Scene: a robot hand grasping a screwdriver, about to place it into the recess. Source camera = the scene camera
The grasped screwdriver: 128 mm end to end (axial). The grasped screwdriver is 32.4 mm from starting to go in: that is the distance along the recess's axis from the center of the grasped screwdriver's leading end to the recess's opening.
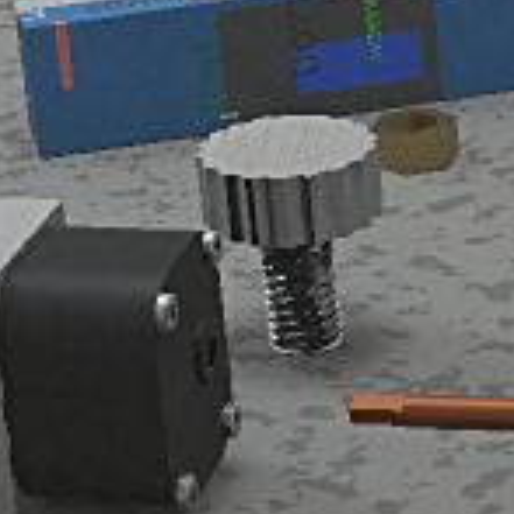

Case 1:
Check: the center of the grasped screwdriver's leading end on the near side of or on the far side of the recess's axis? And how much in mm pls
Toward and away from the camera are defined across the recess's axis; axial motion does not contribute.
Hard to tell from this view: somewhere between 27.0 mm to the near side and 17.0 mm to the near side. A closer look or another angle would help.
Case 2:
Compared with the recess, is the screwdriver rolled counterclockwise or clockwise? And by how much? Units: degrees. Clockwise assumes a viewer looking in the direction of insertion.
Can't tell exactly from this view: probably between 9 degrees clockwise and 39 degrees counterclockwise. I'd look again from closer, or from another side.
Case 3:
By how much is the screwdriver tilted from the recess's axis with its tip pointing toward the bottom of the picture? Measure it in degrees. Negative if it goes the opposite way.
2
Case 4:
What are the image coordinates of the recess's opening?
(212, 353)
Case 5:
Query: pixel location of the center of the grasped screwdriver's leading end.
(352, 409)
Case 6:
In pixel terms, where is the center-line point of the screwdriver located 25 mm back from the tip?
(491, 414)
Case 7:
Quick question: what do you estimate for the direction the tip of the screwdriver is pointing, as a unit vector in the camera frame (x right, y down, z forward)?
[-0.90, 0.07, 0.44]
